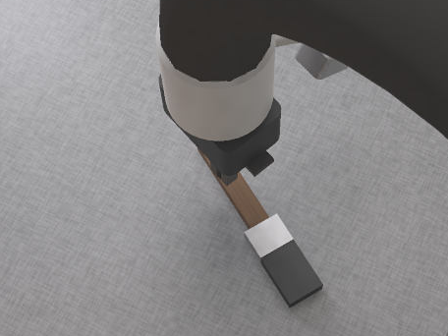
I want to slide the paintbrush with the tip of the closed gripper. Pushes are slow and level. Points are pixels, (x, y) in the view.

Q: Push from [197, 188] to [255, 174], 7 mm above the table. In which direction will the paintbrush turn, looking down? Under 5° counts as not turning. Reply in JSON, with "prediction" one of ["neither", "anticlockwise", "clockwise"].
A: {"prediction": "clockwise"}
